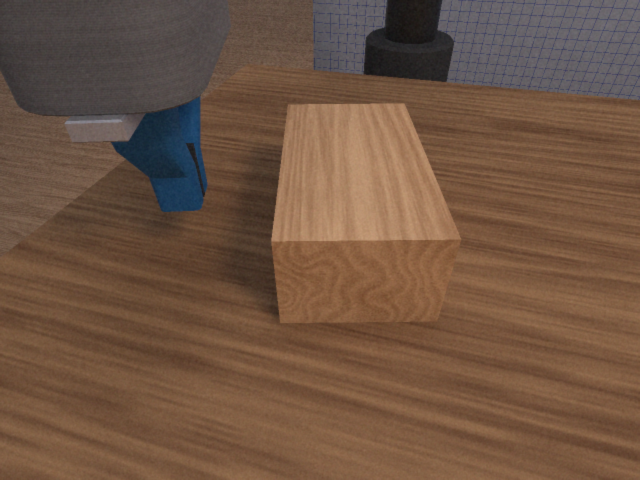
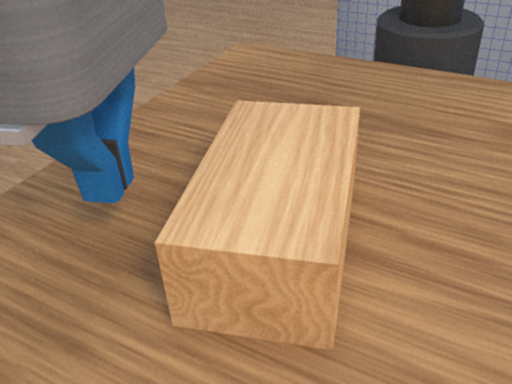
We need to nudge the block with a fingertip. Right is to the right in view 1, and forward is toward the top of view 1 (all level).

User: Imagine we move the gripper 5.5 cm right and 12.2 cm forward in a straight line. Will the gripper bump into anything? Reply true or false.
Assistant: true
